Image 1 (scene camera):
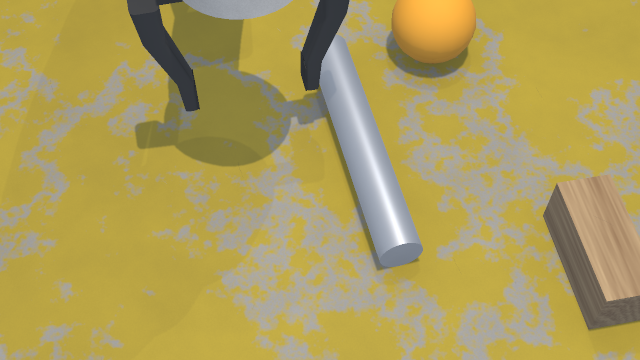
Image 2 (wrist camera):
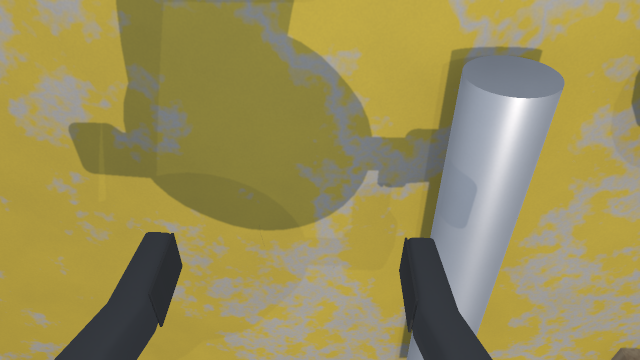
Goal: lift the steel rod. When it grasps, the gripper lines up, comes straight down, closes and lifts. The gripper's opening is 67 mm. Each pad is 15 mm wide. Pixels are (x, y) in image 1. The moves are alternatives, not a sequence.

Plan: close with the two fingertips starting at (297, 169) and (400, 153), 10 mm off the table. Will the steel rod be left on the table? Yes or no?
No

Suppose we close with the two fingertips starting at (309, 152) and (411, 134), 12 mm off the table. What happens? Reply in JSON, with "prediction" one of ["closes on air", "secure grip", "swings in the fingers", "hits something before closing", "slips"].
{"prediction": "secure grip"}

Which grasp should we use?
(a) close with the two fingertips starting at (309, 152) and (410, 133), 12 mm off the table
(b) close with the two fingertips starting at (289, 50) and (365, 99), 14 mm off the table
(a)
